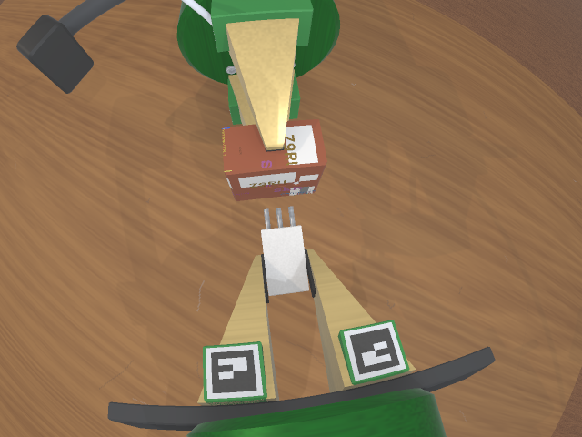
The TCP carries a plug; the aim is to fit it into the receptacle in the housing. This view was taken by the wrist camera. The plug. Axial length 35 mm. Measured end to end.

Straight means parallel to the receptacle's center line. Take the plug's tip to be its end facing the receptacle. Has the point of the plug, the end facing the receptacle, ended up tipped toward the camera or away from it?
Toward the camera
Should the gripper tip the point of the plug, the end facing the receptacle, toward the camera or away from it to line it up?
Away from it
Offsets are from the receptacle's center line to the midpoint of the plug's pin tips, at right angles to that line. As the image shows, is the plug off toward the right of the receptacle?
No
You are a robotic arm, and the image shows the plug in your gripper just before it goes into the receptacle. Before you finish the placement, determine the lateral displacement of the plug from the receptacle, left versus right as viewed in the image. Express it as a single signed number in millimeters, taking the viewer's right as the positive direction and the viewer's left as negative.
-2.5 mm
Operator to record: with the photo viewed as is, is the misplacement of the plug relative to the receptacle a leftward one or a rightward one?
Leftward
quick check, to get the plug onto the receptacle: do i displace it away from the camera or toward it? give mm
toward the camera, 22.7 mm
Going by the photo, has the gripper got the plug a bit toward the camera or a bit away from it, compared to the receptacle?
A bit away from the camera, 22.7 mm.
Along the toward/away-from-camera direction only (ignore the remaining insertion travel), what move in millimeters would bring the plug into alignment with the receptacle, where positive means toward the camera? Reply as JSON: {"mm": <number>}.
{"mm": 22.7}
